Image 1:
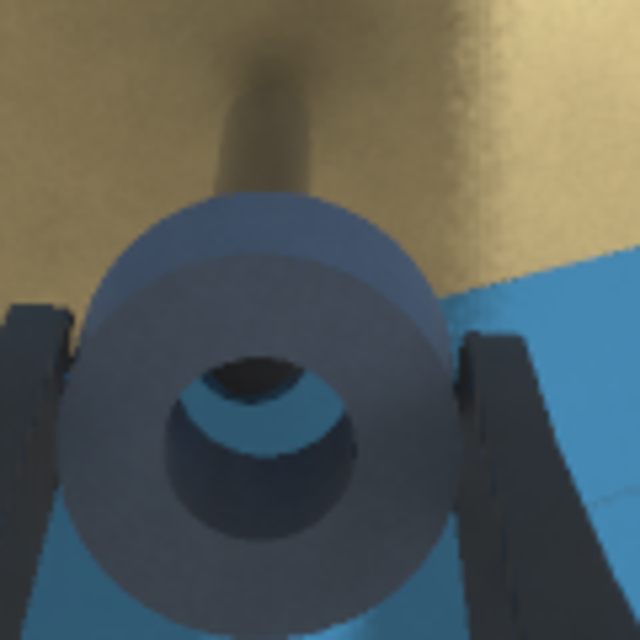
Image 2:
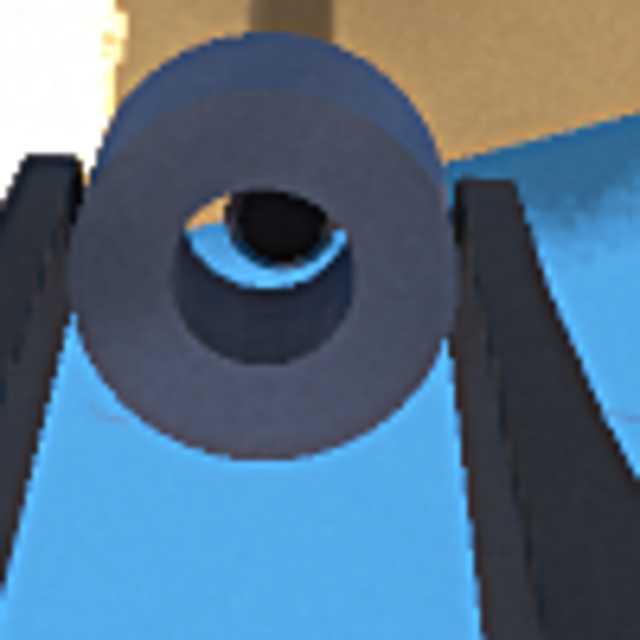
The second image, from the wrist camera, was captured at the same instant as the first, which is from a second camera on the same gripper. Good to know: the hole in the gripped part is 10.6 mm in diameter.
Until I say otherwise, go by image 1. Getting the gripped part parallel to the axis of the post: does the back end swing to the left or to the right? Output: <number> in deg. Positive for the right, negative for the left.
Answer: 0

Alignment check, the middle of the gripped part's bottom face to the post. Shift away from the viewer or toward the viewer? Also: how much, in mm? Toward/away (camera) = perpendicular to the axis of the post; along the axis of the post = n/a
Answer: 1.0 mm toward

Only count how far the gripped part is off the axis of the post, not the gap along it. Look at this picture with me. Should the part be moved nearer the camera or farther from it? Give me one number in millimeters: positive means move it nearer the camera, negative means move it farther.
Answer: +1.0 mm

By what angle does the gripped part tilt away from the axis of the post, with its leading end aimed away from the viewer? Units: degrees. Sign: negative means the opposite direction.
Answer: 0

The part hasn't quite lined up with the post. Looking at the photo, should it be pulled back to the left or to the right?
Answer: It should be pulled back to the left.

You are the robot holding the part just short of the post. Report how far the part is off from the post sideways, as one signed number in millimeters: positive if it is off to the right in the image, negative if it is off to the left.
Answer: +1.0 mm
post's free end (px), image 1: x=249, y=352
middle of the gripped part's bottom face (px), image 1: x=264, y=371
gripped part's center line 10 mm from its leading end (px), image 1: x=260, y=432
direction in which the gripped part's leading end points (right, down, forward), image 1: [0.00, -0.19, 0.98]
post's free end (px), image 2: x=281, y=221
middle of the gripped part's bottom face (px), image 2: x=267, y=205
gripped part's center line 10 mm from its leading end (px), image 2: x=263, y=261
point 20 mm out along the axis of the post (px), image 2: x=275, y=346
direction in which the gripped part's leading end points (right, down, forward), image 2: [0.00, -0.17, 0.98]
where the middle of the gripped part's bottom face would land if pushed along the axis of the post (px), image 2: x=267, y=204
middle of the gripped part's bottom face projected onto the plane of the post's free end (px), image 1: x=264, y=369

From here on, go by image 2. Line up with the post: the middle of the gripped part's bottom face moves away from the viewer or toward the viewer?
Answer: away

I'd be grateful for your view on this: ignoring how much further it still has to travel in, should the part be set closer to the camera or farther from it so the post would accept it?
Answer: farther

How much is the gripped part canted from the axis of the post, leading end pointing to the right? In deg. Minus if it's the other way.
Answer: 0

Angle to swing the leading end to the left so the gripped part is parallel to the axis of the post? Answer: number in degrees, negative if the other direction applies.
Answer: 0
